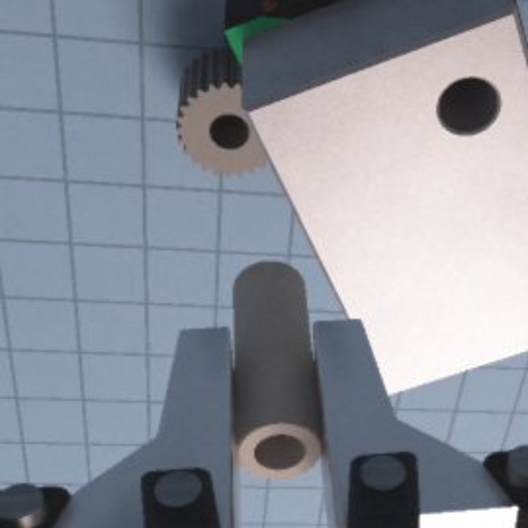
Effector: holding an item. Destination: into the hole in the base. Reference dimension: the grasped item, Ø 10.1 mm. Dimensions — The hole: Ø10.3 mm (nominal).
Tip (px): (269, 290)
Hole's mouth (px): (468, 106)
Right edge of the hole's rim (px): (498, 101)
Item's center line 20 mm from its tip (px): (275, 388)
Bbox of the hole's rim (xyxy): [439, 79, 498, 133]
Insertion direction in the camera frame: [-0.10, -0.66, 0.74]
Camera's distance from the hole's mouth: 17.8 cm
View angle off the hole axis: 30 deg
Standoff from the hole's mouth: 42.8 mm
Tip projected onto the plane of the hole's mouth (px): (265, 136)
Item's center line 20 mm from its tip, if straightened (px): (271, 388)
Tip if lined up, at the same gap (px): (518, 254)
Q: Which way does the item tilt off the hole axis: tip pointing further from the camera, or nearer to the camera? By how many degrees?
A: 0 deg
